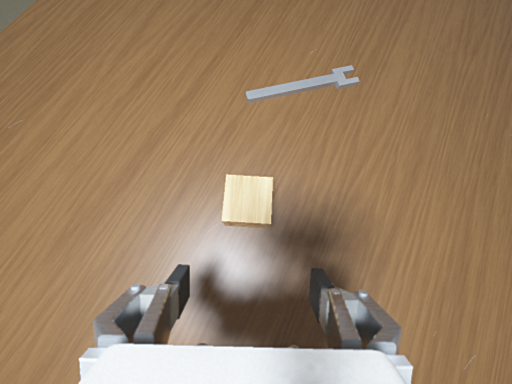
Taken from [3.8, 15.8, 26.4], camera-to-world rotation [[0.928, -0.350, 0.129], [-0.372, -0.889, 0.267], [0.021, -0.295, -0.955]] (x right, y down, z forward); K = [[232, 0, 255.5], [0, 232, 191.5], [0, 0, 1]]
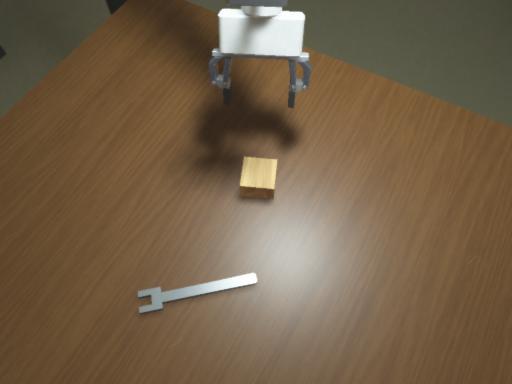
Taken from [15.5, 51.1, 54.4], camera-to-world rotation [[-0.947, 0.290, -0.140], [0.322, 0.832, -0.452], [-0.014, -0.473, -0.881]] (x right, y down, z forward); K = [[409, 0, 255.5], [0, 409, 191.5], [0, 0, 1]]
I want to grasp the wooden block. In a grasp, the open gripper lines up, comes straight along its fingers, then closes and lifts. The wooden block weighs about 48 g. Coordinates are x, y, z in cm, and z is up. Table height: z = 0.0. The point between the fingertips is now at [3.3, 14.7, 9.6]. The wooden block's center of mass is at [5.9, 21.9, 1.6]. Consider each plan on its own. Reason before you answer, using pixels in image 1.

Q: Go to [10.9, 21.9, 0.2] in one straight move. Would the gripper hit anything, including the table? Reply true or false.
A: Path of the gripper's tip: [250, 282] to [287, 190]
Height above the table: 9.6 cm to 0.2 cm
After 9.0 cm, a finger hits the wooden block at [237, 221].
Answer: true

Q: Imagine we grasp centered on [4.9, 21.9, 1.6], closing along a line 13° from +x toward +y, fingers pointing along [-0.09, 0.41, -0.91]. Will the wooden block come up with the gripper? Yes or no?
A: Open fingertips: [207, 226] and [269, 186]
Their height above the table: 1.6 cm
Way in: a finger hits the wooden block at [272, 182].
Answer: No

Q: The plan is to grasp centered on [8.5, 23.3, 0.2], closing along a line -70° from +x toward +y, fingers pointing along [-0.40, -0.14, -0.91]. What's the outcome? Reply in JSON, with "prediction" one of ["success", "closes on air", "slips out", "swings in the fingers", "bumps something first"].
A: Open fingertips: [242, 163] and [287, 212]
Their height above the table: 0.2 cm
Way in: a finger hits the table at [295, 206].
Answer: {"prediction": "bumps something first"}

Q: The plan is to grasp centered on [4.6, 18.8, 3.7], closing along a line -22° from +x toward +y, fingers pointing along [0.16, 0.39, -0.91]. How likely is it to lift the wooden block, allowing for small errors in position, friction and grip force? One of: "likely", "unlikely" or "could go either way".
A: Open fingertips: [205, 230] and [288, 231]
Their height above the table: 3.7 cm
Way in: clear.
Between the pads: nothing. They close 0.7 cm short of it.
Answer: unlikely
